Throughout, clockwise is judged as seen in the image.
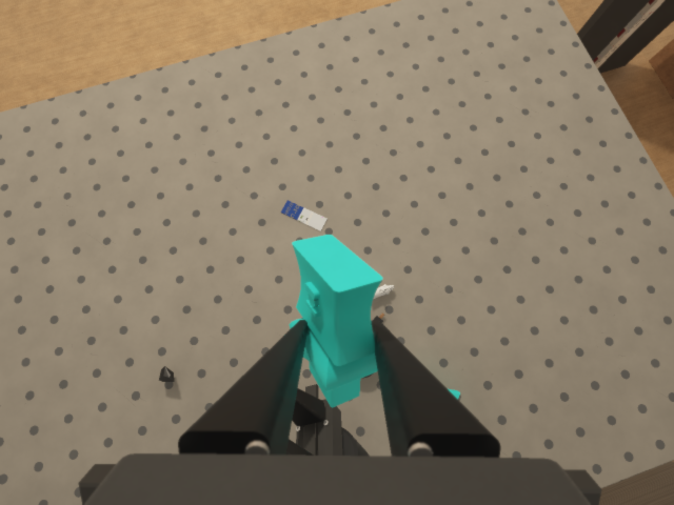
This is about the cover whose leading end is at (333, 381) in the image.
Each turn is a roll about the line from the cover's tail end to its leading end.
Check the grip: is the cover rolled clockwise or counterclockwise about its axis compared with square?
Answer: Counterclockwise

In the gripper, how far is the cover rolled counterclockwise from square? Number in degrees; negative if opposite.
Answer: +28
